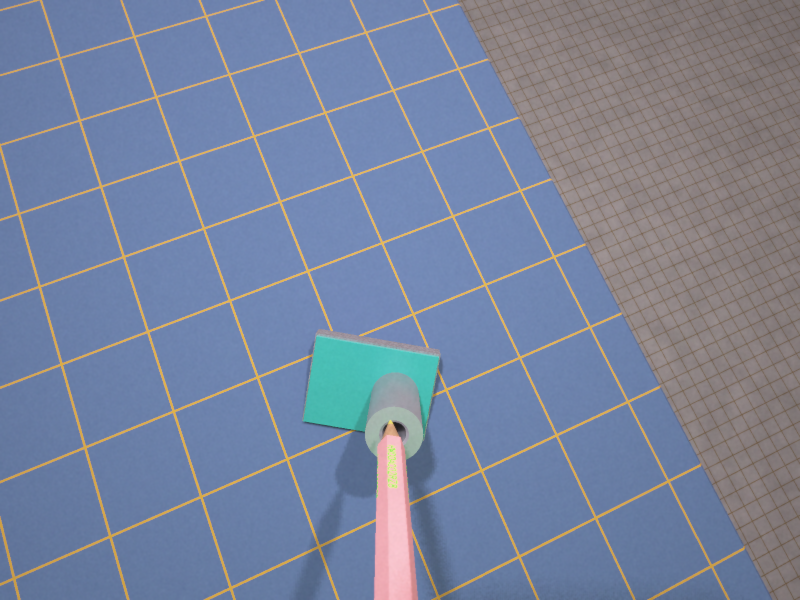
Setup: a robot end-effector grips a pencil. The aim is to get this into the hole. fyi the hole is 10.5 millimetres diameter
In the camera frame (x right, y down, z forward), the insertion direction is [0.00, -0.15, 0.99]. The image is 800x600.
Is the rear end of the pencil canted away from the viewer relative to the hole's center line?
Yes
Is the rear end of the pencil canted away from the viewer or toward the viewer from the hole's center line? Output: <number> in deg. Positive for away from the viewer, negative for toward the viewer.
2.4
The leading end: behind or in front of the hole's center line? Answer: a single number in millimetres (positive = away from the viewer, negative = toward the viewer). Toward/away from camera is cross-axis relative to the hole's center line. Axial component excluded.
-12.4
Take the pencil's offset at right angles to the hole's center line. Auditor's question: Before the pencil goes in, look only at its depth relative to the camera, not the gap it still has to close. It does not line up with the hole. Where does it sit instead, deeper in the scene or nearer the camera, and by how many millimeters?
Nearer the camera, 12.4 mm
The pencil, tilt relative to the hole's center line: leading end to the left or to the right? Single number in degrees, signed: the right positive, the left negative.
-2.0
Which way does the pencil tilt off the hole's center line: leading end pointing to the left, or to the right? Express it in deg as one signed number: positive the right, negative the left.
-2.0
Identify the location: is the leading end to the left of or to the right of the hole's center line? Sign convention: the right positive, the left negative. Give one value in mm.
-1.7
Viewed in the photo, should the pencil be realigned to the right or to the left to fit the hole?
Right
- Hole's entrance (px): [394, 434]
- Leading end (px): [390, 421]
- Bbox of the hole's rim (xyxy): [381, 423, 406, 446]
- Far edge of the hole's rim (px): [393, 446]
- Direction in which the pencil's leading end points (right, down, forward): [-0.03, -0.19, 0.98]
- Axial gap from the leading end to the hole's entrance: 15.6 mm
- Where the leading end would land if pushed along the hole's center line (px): [391, 406]
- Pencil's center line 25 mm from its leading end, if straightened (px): [389, 449]
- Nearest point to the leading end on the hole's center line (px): [393, 451]
